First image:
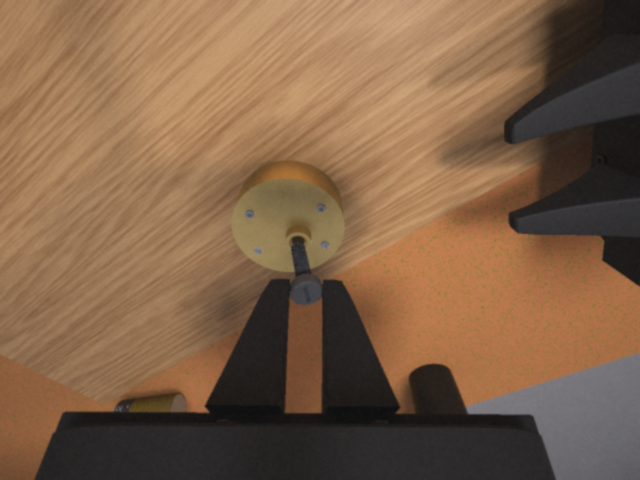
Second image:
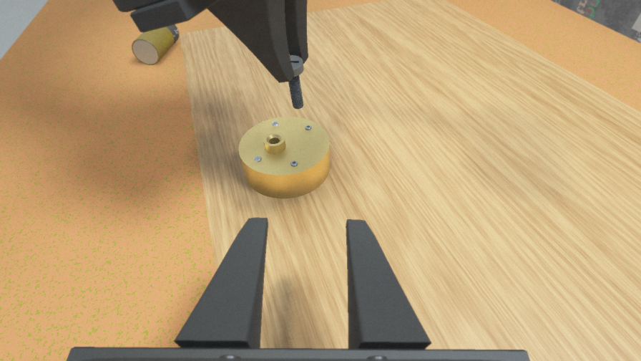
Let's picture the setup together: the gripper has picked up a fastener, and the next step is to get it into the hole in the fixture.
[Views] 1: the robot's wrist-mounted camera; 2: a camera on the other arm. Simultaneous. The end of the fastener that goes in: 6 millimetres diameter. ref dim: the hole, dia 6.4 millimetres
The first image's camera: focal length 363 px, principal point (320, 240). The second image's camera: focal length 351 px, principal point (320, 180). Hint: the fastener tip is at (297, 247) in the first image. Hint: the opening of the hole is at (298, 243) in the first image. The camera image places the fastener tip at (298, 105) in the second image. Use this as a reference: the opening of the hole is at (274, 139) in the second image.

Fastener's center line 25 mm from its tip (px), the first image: (306, 289)
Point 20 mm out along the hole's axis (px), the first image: (296, 269)
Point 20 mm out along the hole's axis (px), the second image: (269, 111)
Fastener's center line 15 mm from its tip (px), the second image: (294, 83)
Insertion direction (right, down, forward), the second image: [0.03, 0.70, 0.71]
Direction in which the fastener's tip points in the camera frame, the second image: [0.08, 0.58, 0.81]
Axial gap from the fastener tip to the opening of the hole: 28 mm
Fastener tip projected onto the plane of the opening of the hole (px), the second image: (301, 145)
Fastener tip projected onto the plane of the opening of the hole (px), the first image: (299, 211)

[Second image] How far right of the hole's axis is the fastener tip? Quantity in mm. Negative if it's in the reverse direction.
16

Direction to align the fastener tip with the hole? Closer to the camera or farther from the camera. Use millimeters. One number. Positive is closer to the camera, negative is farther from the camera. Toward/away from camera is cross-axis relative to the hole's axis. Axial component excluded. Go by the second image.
-9

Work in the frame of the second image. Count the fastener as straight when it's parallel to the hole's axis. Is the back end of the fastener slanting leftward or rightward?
It slants leftward.

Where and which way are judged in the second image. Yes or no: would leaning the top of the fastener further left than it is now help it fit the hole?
no

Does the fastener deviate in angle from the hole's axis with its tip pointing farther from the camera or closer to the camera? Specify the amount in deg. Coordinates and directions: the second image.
Farther, 8°

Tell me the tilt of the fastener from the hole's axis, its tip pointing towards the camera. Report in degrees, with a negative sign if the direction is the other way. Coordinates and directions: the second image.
-8

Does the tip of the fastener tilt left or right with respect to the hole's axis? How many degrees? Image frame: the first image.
Left, 9°
